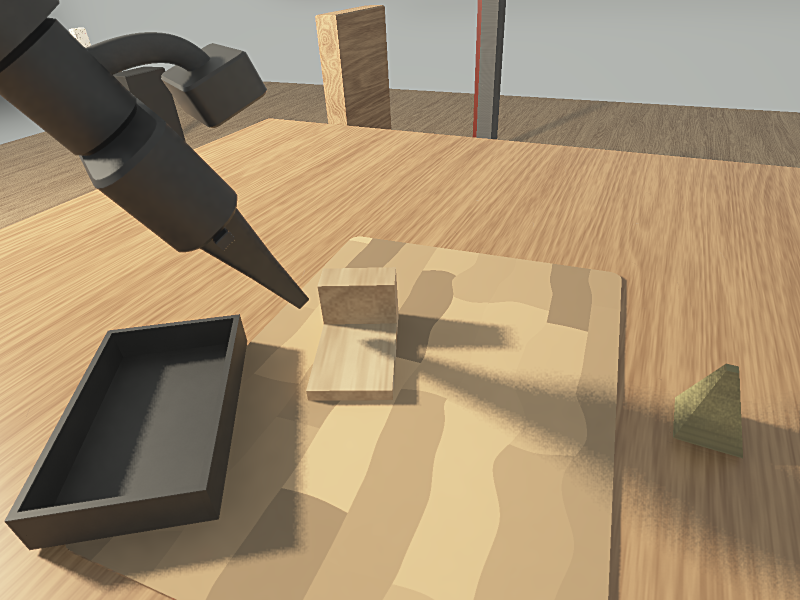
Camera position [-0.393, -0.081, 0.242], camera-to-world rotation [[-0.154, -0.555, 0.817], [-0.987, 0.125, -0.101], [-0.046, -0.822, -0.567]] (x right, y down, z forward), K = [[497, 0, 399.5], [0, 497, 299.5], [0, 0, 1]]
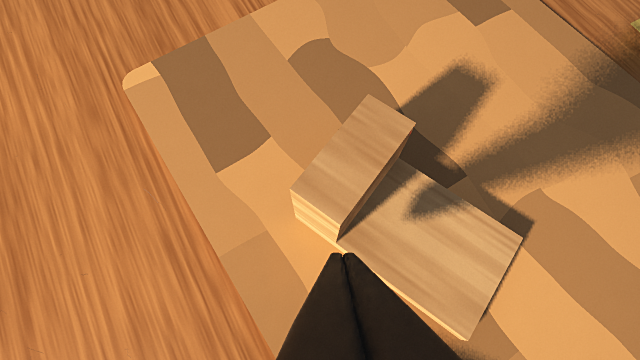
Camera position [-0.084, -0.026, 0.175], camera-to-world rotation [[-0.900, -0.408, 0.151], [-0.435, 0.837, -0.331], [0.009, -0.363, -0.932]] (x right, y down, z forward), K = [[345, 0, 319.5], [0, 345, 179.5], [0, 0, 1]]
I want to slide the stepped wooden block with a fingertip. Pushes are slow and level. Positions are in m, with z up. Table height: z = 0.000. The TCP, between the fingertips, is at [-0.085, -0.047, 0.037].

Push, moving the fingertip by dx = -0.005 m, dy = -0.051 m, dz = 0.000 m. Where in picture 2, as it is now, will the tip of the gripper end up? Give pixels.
[399, 162]

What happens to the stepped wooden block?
It slides along with almost no turn.

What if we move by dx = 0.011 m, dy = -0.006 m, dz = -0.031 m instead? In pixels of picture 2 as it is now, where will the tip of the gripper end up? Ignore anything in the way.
[322, 251]

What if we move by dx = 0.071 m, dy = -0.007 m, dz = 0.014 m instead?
[188, 163]

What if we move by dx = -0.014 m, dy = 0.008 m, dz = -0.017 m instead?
[361, 301]

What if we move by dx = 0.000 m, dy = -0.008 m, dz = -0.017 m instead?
[347, 252]

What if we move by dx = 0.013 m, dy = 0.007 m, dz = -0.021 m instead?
[305, 271]
